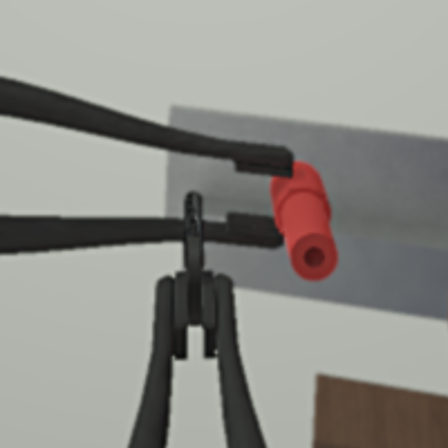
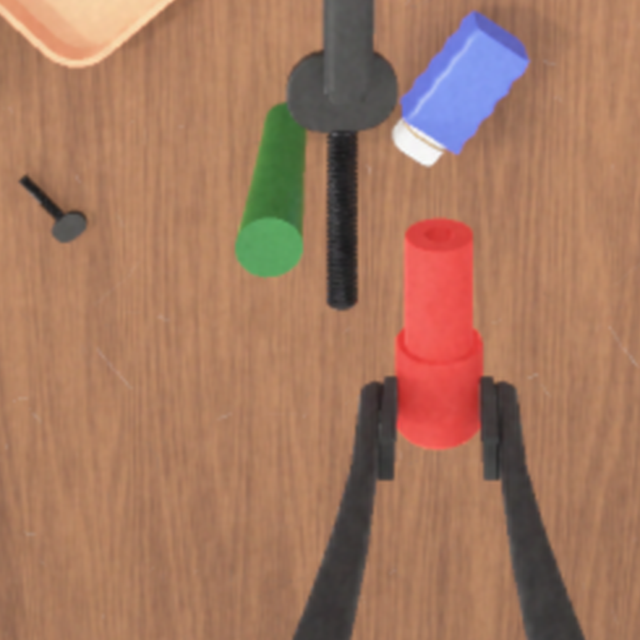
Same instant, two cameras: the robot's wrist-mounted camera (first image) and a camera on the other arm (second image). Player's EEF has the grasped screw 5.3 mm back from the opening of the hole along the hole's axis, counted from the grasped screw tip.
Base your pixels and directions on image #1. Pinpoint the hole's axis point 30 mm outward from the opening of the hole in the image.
(339, 358)
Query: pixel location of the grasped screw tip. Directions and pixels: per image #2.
(342, 302)
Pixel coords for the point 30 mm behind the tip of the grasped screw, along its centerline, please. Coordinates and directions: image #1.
(194, 292)
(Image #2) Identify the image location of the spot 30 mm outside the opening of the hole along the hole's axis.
(439, 42)
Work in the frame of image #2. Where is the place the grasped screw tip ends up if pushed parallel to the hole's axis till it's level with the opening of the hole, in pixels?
(342, 344)
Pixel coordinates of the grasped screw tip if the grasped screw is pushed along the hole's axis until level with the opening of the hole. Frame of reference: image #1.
(193, 186)
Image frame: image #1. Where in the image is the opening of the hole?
(314, 257)
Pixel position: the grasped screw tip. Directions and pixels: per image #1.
(193, 199)
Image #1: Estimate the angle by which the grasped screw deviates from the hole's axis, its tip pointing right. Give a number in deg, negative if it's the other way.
0
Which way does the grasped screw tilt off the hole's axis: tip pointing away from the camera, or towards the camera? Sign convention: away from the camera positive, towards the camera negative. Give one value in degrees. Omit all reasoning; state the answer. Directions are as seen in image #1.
0
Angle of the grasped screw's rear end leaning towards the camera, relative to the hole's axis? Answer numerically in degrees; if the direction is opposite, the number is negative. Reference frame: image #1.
0
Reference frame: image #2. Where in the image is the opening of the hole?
(439, 234)
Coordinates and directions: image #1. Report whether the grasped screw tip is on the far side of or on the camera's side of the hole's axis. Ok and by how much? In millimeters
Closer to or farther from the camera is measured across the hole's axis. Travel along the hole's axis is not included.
camera's side, 19 mm
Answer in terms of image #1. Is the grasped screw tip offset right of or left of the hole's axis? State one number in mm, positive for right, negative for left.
-24
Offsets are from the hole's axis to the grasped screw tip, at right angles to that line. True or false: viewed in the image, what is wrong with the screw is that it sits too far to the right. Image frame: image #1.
False
